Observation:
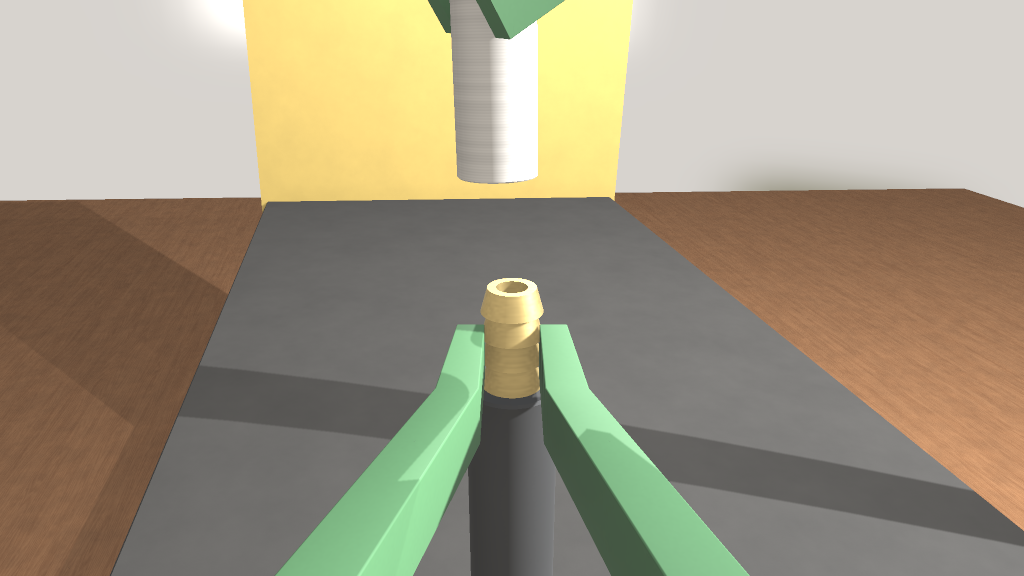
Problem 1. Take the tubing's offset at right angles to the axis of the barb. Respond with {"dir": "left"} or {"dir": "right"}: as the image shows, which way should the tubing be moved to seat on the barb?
{"dir": "right"}

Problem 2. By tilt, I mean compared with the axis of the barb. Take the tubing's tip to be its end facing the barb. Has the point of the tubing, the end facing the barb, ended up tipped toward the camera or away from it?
Toward the camera

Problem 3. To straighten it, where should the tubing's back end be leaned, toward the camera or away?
It should be leaned toward the camera.

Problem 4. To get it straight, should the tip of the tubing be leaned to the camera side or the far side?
Lean it 3° to the far side.

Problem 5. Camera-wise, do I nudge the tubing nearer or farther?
nearer

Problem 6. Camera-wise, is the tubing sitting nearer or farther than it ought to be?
farther

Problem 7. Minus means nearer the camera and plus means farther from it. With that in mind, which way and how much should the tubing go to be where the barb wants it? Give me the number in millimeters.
-4.6 mm
